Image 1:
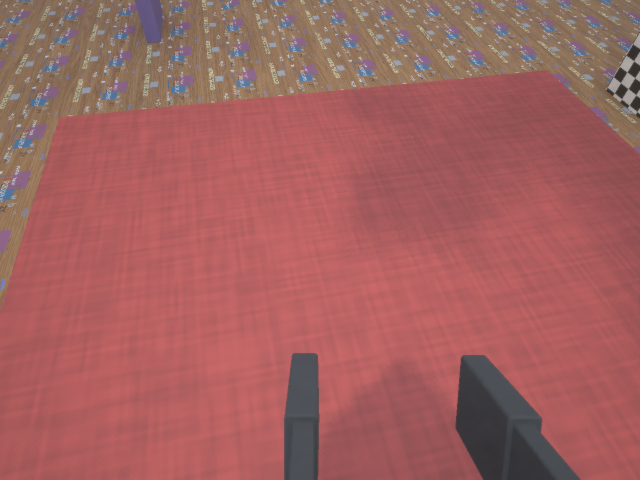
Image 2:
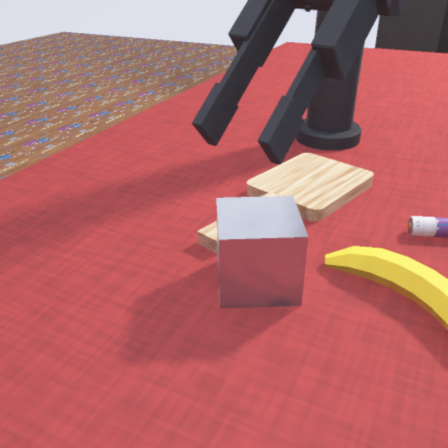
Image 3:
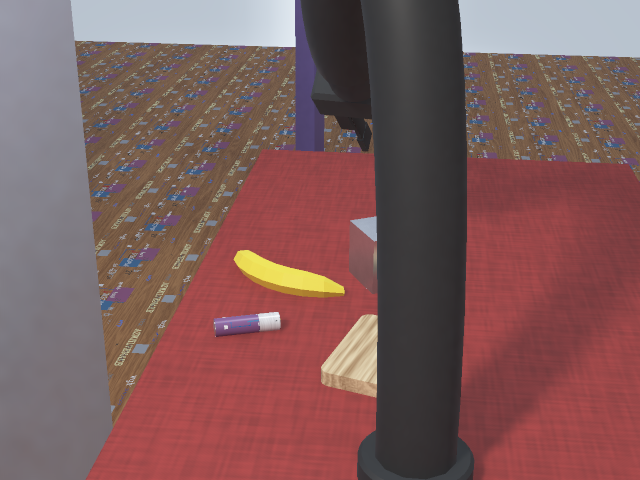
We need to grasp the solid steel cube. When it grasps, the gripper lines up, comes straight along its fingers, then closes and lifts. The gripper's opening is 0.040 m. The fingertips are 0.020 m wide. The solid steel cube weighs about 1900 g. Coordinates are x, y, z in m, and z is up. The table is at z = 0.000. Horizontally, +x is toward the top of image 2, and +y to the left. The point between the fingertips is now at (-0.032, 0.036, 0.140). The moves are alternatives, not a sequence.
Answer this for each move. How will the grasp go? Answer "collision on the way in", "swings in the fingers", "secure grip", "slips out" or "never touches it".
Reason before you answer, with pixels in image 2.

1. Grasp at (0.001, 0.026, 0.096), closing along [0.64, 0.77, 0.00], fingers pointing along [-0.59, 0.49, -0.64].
Open fingertips: (226, 179) and (273, 195)
Their height above the table: 0.096 m
Way in: clear.
Between the pads: nothing. They close 0.033 m to the side of it.
Answer: never touches it

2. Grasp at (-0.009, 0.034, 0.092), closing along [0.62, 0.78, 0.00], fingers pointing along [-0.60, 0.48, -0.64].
Open fingertips: (215, 191) and (262, 207)
Their height above the table: 0.092 m
Way in: clear.
Between the pads: nothing. They close 0.028 m to the side of it.
Answer: never touches it
